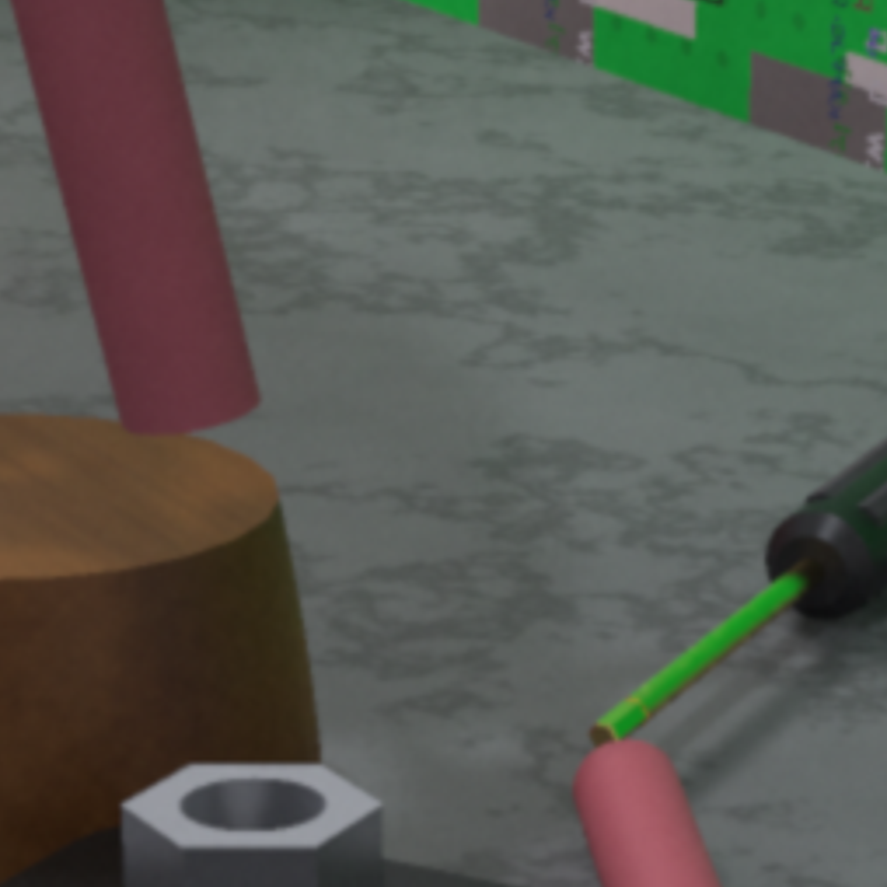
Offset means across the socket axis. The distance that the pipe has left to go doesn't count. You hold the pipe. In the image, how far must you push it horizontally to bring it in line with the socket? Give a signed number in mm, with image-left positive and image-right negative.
-5 mm
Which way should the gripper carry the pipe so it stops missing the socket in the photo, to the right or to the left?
It should carry it to the right.
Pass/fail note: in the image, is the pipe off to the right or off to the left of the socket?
Off to the left
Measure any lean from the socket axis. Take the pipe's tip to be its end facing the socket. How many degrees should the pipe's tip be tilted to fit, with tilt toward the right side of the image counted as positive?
-11.5°
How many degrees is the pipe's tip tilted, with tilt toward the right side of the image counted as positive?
11.5°
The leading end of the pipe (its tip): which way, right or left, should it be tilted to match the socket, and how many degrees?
Left, 11.5°
